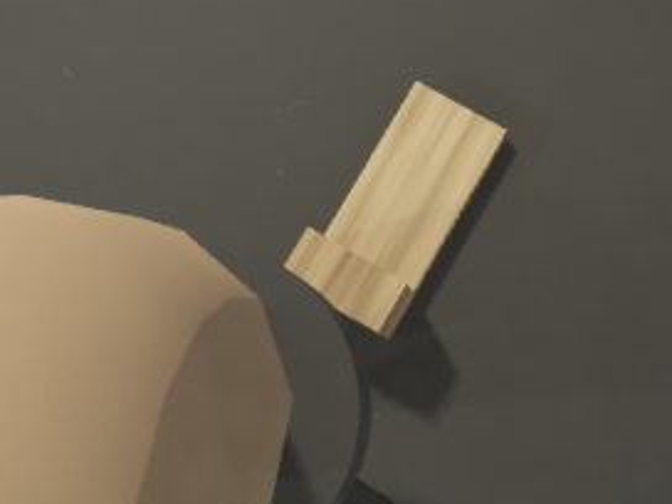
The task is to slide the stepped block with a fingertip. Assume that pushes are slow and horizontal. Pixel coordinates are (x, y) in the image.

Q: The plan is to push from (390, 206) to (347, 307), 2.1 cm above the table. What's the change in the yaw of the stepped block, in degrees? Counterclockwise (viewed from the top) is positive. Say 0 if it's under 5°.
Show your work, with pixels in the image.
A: In the image, it goes mostly down.
The center of mass is at (381, 238). Projected to the push's height, it's at (379, 234).
The push's line passes through the center of mass.
Pushing down, through the center of mass, slides it with almost no turn.
Answer: 0
